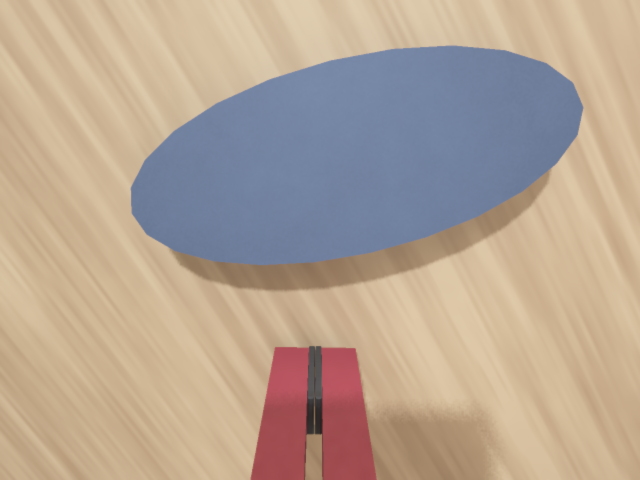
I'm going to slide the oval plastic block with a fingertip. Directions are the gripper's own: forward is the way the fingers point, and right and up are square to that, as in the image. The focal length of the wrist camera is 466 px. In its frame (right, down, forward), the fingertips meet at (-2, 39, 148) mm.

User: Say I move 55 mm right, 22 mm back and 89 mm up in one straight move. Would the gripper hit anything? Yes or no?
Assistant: Yes

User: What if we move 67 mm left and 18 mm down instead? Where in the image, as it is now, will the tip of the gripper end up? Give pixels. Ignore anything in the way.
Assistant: (109, 409)

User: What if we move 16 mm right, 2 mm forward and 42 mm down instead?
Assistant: (360, 468)

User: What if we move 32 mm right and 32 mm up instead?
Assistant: (422, 267)
